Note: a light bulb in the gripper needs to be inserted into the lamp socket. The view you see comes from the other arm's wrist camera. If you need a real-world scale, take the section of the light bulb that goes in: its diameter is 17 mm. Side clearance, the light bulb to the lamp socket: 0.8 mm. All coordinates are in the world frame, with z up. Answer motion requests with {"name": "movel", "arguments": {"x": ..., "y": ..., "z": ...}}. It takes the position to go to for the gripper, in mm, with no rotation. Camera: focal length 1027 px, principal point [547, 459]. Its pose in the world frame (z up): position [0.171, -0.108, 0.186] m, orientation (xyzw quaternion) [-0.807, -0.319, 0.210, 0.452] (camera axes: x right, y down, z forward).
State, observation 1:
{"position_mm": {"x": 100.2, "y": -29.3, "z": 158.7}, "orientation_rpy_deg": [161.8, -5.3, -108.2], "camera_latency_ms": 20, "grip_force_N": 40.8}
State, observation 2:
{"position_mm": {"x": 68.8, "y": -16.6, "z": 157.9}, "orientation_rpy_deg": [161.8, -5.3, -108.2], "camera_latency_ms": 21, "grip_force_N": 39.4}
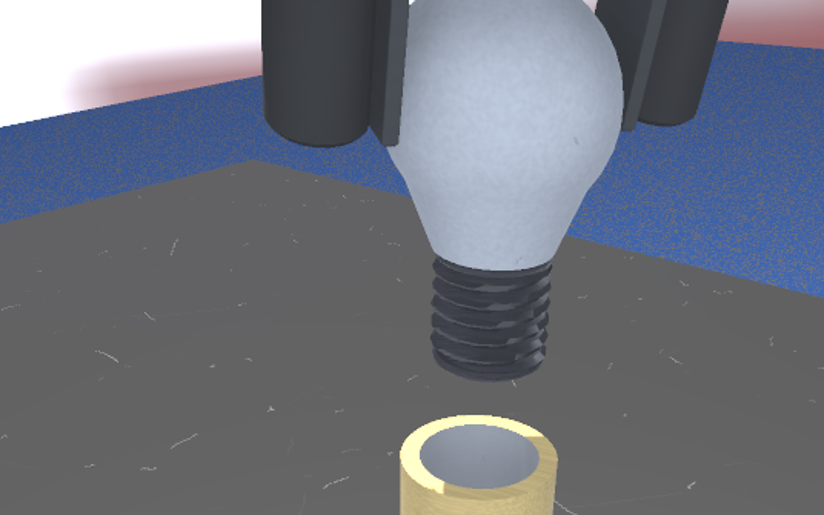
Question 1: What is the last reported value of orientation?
[161.8, -5.3, -108.2]
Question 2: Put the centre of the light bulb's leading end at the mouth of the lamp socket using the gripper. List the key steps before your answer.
Now at {"x": 68.8, "y": -16.6, "z": 157.9}
Move by {"x": -2.2, "y": -1.6, "z": -16.7}
x: 68.8 - 2.2 = 66.6
y: -16.6 - 1.6 = -18.2
z: 157.9 - 16.7 = 141.2
Answer: {"name": "movel", "arguments": {"x": 66.6, "y": -18.2, "z": 141.2}}
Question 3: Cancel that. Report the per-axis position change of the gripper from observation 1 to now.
{"x": -31.4, "y": 12.7, "z": -0.8}
